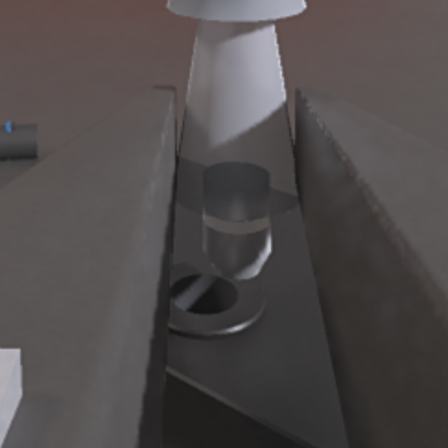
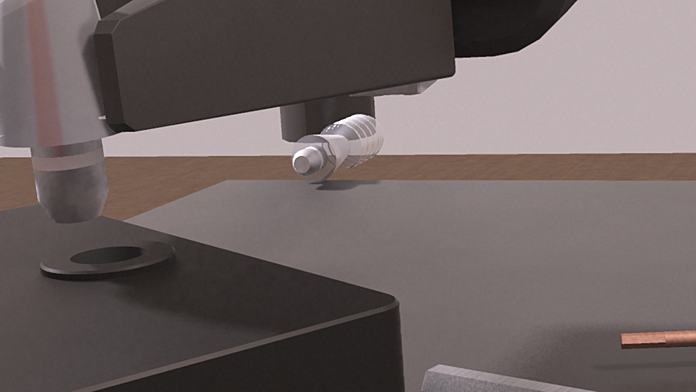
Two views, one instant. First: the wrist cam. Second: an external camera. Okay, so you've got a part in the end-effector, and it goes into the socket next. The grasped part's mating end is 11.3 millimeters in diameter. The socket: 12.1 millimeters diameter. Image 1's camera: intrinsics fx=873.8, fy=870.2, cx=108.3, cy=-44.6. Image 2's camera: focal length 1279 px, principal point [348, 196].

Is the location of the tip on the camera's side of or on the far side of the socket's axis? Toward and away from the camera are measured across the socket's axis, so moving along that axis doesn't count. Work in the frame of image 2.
far side
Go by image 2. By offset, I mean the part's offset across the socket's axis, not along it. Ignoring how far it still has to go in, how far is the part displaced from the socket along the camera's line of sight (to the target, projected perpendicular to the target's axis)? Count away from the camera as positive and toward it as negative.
+3.9 mm
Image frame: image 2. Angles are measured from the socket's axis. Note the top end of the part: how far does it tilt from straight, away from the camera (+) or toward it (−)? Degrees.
-3°
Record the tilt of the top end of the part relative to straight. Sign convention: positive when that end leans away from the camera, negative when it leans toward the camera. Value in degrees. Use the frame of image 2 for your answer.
-3°
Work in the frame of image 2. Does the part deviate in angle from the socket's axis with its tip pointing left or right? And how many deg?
right, 2°
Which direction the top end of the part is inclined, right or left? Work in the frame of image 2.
It is inclined to the left.
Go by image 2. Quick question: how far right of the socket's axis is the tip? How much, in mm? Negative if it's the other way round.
-4.3
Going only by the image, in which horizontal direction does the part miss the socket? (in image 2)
Leftward
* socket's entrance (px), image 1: [203, 293]
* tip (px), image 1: [236, 267]
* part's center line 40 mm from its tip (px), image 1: [235, 43]
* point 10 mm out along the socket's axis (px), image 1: [203, 242]
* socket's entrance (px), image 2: [107, 254]
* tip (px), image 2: [76, 217]
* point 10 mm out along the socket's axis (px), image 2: [101, 194]
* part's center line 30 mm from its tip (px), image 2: [50, 33]
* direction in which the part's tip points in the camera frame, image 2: [0.09, 0.97, 0.24]
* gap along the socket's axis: 6.0 mm
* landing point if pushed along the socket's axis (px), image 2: [80, 253]
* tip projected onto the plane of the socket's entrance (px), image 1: [236, 298]
